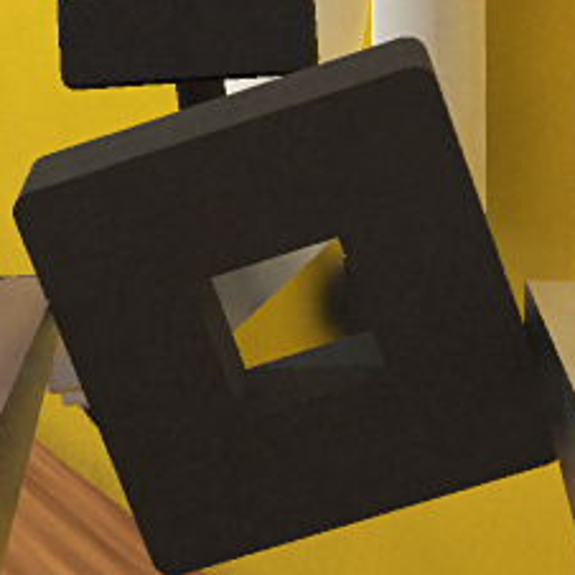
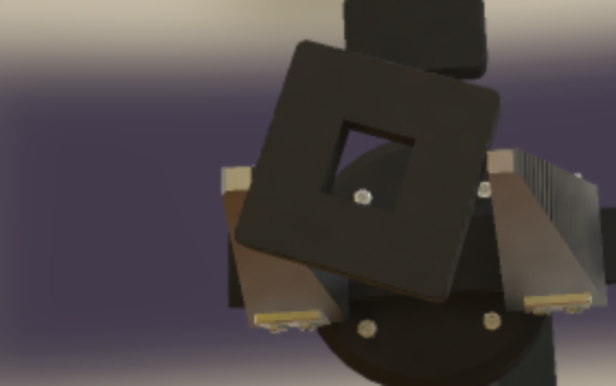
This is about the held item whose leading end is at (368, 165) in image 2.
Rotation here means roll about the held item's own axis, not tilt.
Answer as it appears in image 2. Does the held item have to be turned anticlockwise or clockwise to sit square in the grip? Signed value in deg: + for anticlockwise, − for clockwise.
+19
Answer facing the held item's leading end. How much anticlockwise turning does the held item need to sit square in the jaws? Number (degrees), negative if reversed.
+19
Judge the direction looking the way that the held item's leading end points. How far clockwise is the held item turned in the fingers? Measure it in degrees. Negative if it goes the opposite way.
-19
